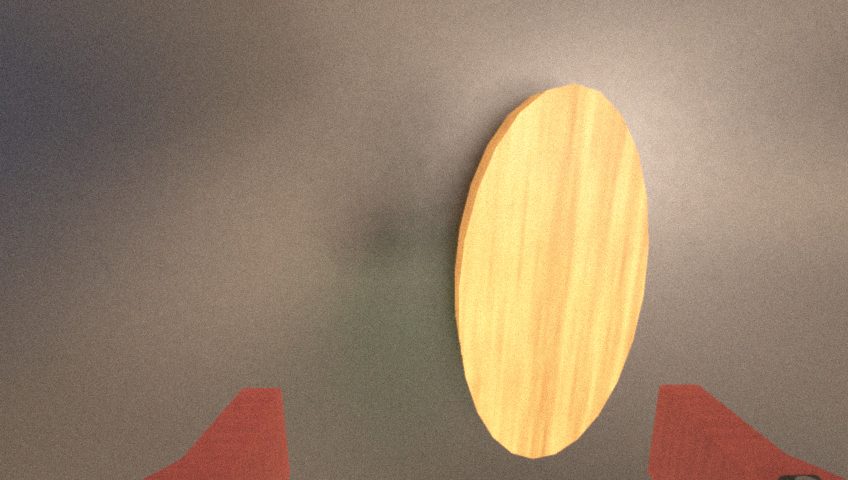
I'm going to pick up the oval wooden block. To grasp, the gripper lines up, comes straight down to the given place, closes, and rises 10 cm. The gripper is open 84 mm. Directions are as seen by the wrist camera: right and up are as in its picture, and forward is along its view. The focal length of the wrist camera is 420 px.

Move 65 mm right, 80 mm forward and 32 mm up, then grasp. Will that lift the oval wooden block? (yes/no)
no

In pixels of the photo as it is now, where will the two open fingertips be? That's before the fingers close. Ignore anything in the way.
(504, 269) and (703, 267)

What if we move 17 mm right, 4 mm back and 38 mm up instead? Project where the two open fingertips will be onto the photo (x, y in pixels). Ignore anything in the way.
(358, 268) and (739, 265)

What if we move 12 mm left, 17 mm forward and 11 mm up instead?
(261, 362) and (572, 359)

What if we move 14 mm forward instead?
(303, 409) and (624, 406)

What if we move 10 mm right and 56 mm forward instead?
(365, 362) and (597, 360)
